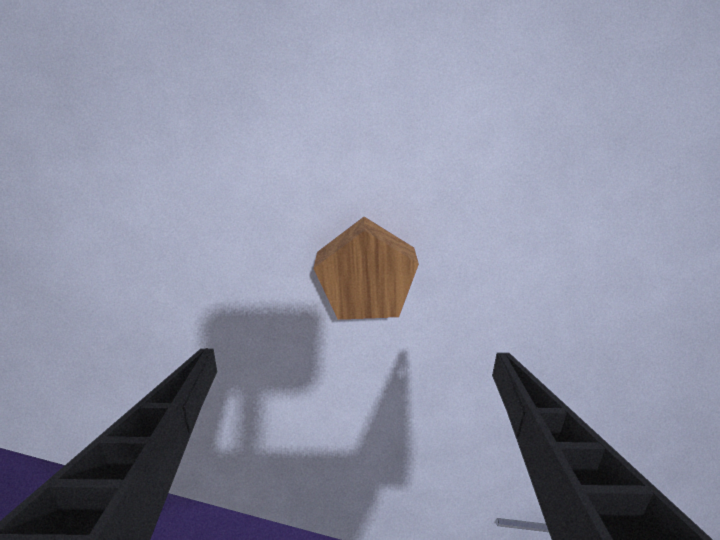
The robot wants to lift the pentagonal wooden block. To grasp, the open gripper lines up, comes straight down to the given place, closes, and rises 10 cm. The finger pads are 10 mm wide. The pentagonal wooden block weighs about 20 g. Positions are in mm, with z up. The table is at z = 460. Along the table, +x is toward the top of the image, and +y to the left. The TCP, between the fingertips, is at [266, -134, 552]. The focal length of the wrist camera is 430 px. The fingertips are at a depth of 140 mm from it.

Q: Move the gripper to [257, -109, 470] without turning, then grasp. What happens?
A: A finger hits the pentagonal wooden block on the way in.

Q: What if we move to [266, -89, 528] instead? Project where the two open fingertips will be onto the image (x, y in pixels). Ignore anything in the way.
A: [114, 320] and [356, 324]

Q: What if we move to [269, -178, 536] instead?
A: [350, 324] and [603, 327]

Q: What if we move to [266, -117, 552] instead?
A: [163, 360] and [441, 364]

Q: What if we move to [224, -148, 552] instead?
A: [270, 451] and [515, 454]

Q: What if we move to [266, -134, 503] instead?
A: [250, 286] and [462, 289]

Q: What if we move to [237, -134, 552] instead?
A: [228, 424] and [482, 428]

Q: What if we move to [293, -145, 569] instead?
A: [221, 319] and [566, 324]

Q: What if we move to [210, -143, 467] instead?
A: [292, 342] and [454, 345]
